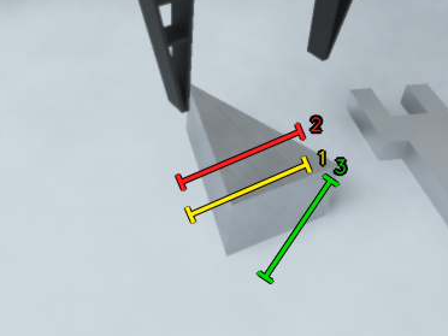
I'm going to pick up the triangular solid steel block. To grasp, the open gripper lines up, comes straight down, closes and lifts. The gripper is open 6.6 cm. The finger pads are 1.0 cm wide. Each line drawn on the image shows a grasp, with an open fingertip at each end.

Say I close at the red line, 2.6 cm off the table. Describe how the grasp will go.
It's held firmly, and lifts cleanly.
